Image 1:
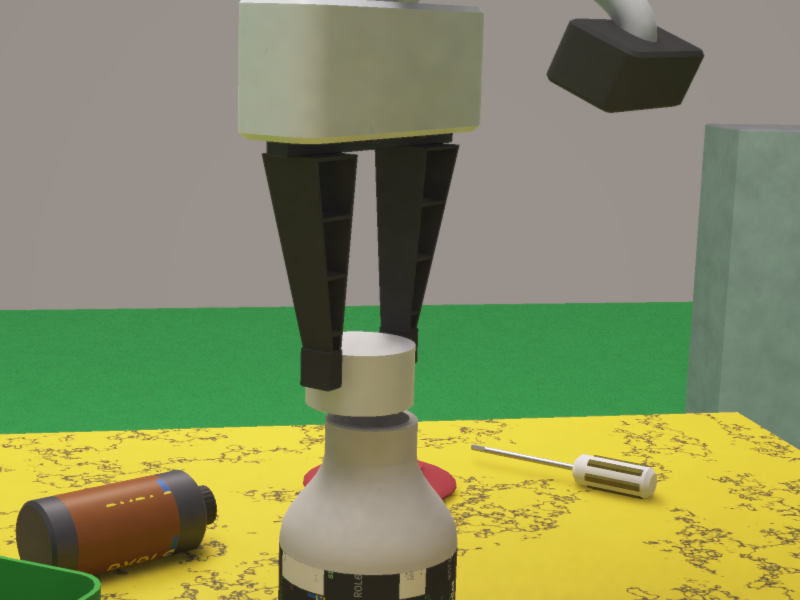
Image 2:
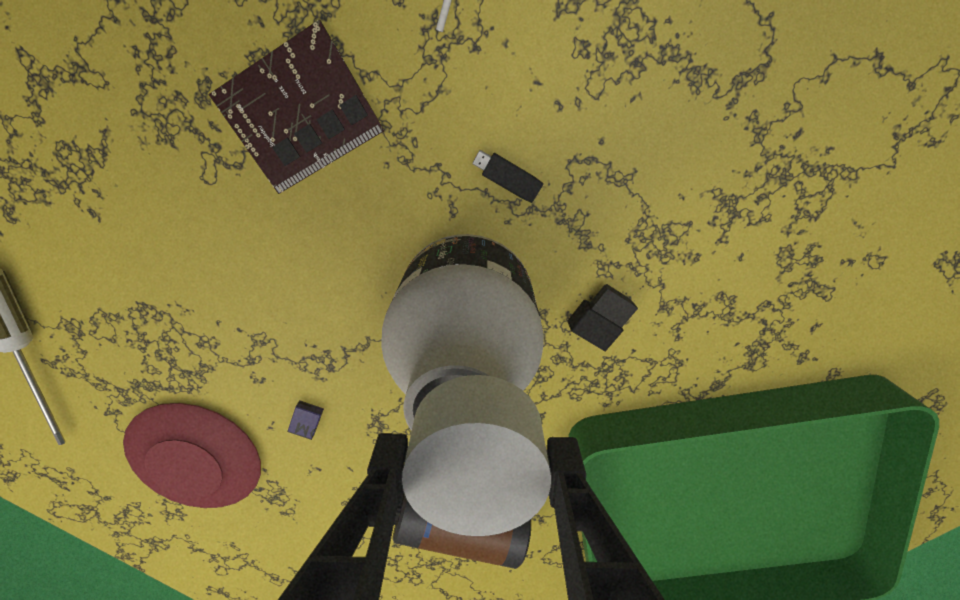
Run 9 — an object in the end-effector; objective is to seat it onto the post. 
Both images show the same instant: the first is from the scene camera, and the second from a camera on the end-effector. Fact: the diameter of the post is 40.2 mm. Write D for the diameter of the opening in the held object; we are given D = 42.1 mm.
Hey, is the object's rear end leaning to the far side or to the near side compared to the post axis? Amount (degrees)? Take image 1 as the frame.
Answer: 0°

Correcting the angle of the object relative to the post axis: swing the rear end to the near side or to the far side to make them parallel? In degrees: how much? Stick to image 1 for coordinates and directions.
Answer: 0°

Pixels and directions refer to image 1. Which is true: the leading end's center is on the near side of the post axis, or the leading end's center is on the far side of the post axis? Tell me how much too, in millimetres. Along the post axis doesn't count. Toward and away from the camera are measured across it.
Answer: Near side, 6 mm

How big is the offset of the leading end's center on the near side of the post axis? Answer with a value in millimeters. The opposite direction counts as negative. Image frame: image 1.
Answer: +6
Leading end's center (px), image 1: (359, 401)
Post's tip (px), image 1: (371, 416)
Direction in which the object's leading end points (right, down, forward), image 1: [-0.03, 0.98, 0.19]
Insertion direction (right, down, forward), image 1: [-0.03, 0.98, 0.19]
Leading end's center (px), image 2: (477, 428)
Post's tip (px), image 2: (456, 412)
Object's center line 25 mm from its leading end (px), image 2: (476, 481)
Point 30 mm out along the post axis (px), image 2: (450, 471)
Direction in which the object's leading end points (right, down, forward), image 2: [0.01, -0.40, 0.92]
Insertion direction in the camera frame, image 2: [0.01, -0.40, 0.92]
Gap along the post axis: 8 mm
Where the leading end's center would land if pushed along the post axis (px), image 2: (477, 414)
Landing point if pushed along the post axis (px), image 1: (359, 420)
